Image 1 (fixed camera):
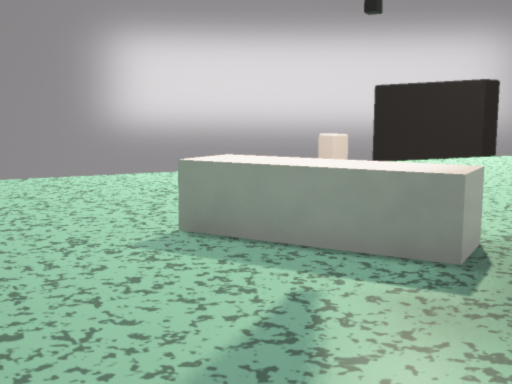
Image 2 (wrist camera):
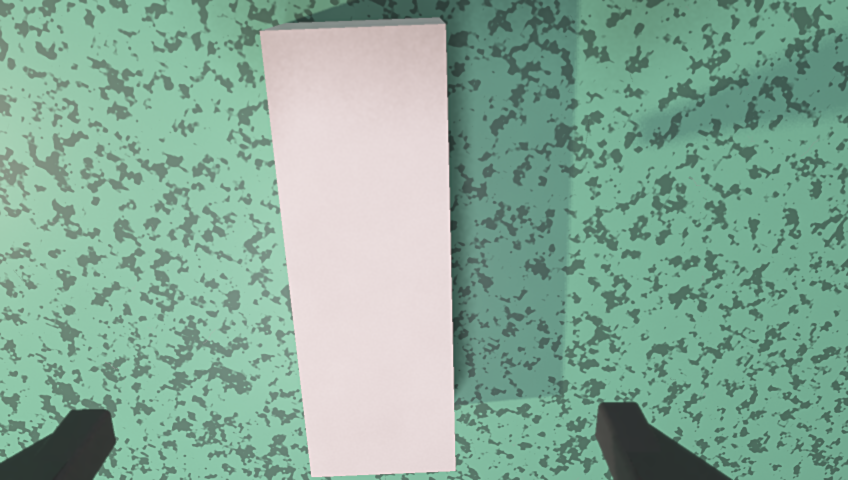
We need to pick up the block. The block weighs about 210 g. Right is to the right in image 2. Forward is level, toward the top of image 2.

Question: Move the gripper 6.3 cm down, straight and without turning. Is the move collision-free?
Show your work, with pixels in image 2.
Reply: Path of the gripper's tip: [356, 422] to [373, 279]
Height above the table: 11.2 cm to 4.9 cm
Nothing is in the way.
Answer: Yes.

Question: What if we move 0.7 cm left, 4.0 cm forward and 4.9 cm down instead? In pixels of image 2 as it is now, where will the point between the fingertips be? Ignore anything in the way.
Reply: [334, 145]

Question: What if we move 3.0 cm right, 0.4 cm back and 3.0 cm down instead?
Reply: [498, 355]

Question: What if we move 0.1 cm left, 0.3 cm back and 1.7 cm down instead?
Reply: [360, 385]
